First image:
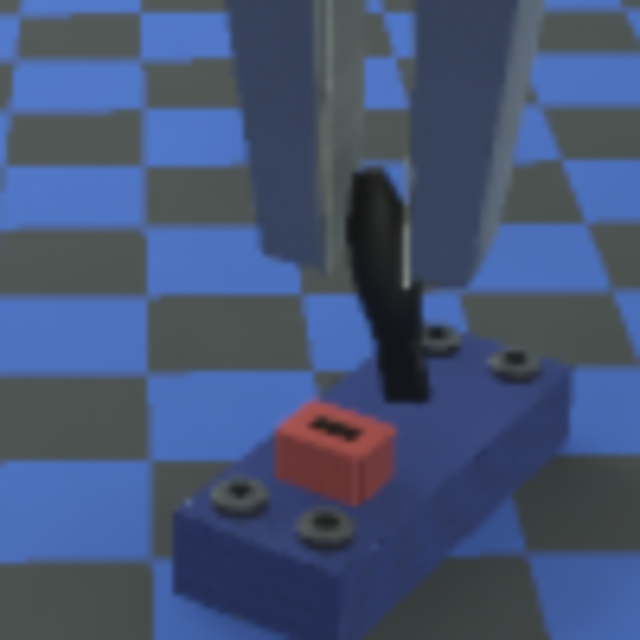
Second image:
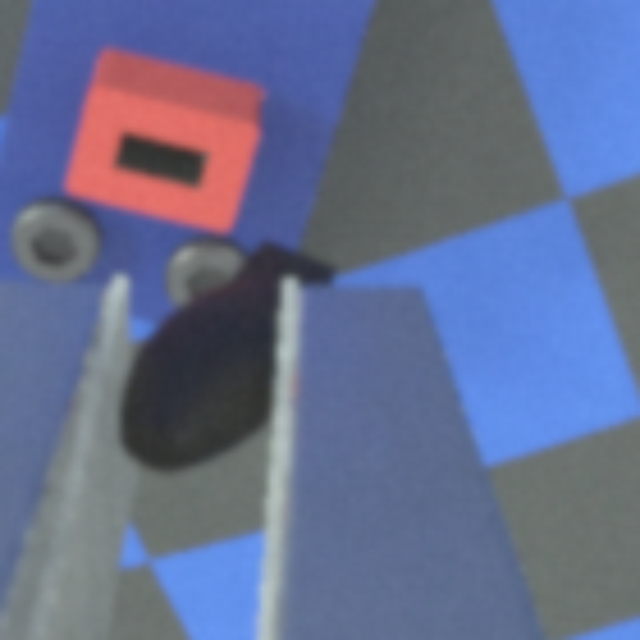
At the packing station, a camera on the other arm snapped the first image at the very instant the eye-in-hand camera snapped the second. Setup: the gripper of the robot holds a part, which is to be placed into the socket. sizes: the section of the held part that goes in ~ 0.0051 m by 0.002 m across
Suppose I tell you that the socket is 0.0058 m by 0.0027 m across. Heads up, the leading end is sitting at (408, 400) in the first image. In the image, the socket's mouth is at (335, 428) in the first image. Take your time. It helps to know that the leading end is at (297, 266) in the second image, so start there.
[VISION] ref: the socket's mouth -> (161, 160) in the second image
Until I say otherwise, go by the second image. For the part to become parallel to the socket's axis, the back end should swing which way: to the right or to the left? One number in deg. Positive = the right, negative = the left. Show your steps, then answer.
Leading end at (297, 266)
20 mm back along its center line: (194, 397)
If it were straight, that would be at (287, 450)
The difference has a component of 99.0 px to the left
At about 19.03 px/mm, that's 99.0 / 19.03 = 5.2 mm
Its back end leans asin(5.2 / 20) = 15° that way, so its leading end points to the right
Answer: +15
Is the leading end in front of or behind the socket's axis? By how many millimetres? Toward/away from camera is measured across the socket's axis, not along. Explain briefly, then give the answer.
The second image: leading end at (297, 266), socket at (161, 160)
The first image: leading end at (408, 400), socket at (335, 428)
Let g be the gap along the axis, d the offset away from the second image's camera, and s the offset to the right in the second image
s ≈ 9.5 mm
In the second image it looks 4.9 mm out along the axis: 0.45 g + 0.89 d - 0.08 s = 4.9
In the first image it looks 3.3 mm out along the axis: 0.86 g - 0.48 d - 0.2 s = 3.3
Solving: g = 7.5 mm, d = 2.6 mm
Answer: behind, 2.6 mm
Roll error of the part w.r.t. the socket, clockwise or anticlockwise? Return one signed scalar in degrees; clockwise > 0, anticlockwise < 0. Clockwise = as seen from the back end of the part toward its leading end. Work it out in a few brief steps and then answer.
Across its leading end, its midline runs from (259, 251) to (334, 280)
Matched to the socket, that would run from (259, 252) to (334, 279)
So it's rolled about 1° clockwise
Answer: +1
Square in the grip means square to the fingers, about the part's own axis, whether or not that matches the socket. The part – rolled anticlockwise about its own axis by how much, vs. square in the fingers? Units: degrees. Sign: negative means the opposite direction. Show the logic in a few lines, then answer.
Across its leading end, its midline runs from (259, 251) to (334, 280)
Square in the fingers, that would run from (258, 262) to (336, 269)
So it's rolled about 18° clockwise
Answer: -18
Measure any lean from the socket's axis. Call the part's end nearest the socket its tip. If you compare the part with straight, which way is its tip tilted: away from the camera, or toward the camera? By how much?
Away from the camera, 6 degrees
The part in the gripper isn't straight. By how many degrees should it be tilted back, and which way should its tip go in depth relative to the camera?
6°, tip toward the camera
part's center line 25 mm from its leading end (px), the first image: (371, 181)
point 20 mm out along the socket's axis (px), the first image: (341, 272)
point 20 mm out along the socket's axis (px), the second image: (127, 316)
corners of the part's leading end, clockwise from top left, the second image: (264, 237), (339, 267), (329, 294), (255, 264)
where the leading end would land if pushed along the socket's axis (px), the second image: (299, 210)
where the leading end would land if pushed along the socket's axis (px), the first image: (405, 458)
